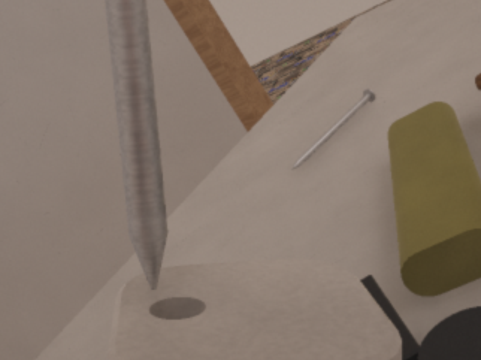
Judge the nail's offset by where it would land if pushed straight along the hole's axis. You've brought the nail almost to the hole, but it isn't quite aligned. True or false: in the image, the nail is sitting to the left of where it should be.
True

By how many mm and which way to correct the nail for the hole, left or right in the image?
2.3 mm right

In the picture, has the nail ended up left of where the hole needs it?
Yes

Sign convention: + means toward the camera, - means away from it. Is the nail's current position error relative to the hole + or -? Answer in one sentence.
The error is -.

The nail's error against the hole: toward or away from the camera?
Away

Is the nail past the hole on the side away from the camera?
Yes

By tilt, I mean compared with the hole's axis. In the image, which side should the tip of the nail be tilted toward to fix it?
Left
